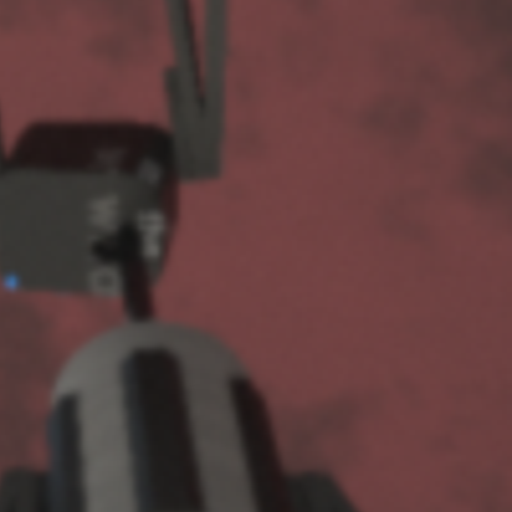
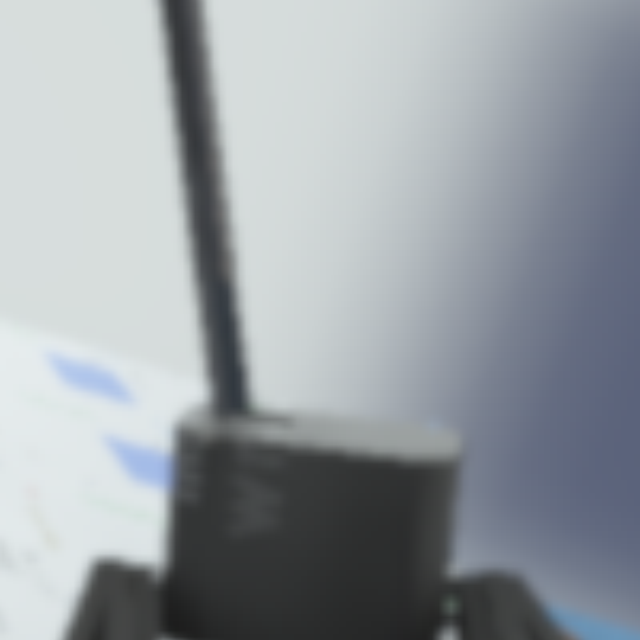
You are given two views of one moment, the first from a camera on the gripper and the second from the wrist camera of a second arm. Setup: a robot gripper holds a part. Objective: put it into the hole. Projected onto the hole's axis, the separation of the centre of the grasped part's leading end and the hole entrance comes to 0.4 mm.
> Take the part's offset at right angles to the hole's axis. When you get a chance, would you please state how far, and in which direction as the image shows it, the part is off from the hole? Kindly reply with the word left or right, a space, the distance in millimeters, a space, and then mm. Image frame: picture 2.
left 3 mm
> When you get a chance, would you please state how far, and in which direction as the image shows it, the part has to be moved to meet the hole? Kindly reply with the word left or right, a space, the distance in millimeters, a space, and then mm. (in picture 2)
right 3 mm
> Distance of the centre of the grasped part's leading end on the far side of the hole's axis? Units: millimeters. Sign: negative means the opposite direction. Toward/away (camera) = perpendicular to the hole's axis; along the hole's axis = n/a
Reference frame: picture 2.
-2
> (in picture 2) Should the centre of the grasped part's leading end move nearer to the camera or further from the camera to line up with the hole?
Further
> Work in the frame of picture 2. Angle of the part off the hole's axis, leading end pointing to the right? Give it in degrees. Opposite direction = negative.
11.7
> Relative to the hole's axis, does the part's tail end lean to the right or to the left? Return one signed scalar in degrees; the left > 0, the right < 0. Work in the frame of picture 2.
11.7
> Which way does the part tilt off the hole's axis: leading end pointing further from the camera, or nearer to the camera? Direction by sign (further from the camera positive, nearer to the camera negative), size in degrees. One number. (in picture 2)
-1.9
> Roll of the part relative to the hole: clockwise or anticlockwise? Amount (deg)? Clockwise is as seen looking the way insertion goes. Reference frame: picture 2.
Hard to tell from this view: somewhere between 37.0° clockwise and 9.0° anticlockwise. A closer look or another angle would help.
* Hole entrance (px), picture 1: [109, 251]
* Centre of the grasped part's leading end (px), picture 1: [128, 233]
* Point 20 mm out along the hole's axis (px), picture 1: [80, 330]
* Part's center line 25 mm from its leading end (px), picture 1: [143, 337]
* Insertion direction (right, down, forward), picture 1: [0.31, -0.43, 0.85]
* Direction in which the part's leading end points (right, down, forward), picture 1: [0.11, -0.44, 0.89]
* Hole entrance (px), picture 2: [267, 418]
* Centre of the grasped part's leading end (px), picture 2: [232, 415]
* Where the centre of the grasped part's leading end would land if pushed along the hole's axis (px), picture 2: [232, 420]
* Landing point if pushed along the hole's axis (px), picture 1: [128, 232]
